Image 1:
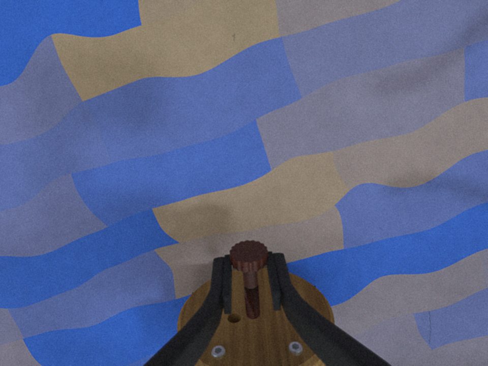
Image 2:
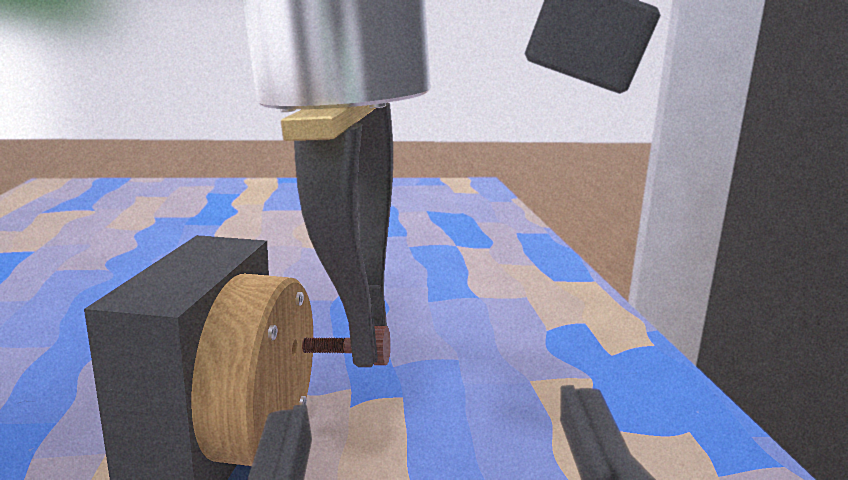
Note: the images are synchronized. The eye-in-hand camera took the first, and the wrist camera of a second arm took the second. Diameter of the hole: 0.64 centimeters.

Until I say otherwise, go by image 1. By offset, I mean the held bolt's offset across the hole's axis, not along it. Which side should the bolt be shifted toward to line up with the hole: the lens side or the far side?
the far side

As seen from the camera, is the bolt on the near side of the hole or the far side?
near

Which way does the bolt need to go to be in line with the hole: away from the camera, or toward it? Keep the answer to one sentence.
It needs to go away from the camera.

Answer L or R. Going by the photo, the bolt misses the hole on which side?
R

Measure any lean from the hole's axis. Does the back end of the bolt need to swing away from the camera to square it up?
Yes
